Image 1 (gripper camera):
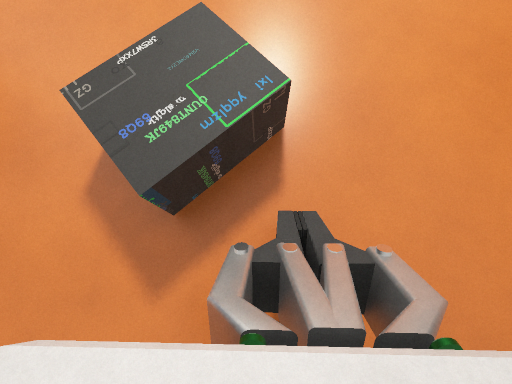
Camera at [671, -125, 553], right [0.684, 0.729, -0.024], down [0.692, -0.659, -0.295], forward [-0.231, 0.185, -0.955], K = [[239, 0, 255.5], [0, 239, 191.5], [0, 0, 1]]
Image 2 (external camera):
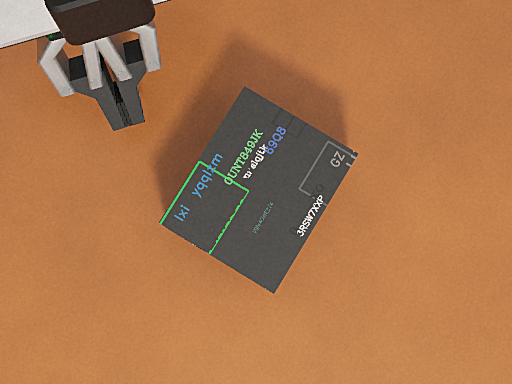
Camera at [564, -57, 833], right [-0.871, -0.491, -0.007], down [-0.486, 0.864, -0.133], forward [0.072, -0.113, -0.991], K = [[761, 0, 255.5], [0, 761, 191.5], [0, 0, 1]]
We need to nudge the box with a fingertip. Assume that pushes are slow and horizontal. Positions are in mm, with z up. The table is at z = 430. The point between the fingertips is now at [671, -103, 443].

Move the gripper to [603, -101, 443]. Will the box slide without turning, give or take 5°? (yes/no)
yes

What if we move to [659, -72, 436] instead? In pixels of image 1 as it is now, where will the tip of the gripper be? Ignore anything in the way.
[320, 174]

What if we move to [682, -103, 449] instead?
[316, 247]
